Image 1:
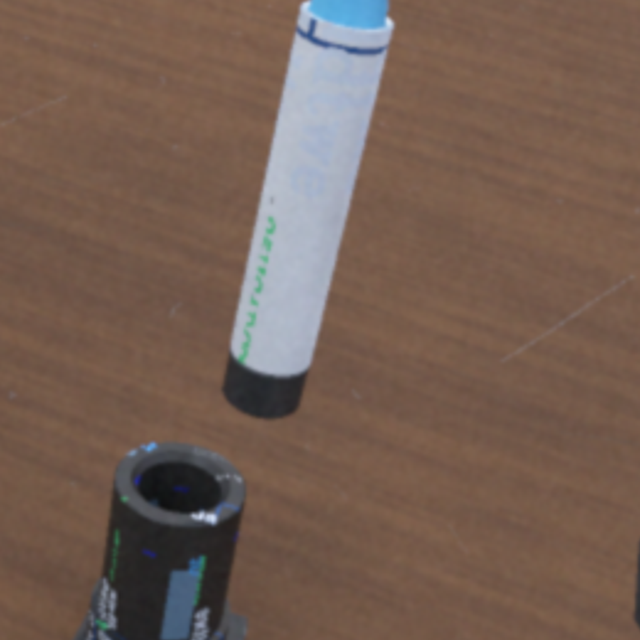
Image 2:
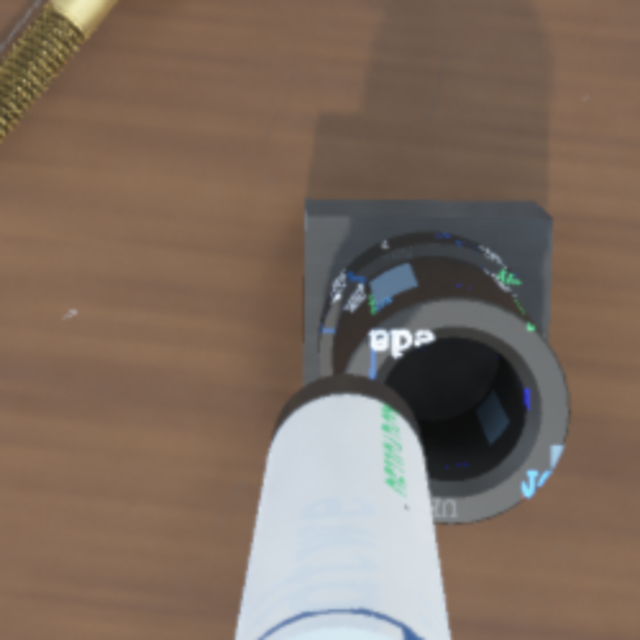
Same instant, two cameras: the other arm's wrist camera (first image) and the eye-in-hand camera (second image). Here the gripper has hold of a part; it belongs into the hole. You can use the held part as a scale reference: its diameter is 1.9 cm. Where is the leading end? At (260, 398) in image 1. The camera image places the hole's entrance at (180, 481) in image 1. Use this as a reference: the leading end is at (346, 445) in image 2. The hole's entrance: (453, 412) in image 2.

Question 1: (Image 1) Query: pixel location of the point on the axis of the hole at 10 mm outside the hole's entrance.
(185, 449)
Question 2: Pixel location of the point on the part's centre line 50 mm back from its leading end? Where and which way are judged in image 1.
(302, 210)
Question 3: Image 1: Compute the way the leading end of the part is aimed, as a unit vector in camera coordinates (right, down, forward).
[-0.17, 0.88, 0.45]
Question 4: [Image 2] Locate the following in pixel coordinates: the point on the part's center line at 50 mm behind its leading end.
(344, 566)
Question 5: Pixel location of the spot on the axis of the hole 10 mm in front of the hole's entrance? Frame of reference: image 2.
(459, 429)
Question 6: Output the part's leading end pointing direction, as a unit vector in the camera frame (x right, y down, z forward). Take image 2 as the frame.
[0.03, -0.18, 0.98]
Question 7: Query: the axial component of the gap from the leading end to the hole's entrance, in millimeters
32.8 mm
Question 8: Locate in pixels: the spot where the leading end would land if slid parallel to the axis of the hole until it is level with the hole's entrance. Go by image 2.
(340, 389)
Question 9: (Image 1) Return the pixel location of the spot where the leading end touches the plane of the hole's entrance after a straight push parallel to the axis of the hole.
(239, 507)
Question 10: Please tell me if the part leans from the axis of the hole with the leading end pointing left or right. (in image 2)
right
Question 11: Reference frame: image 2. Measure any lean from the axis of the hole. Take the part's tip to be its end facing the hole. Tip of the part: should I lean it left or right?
Left.
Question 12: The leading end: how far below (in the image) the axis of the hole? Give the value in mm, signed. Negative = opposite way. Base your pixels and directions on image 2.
-3.5
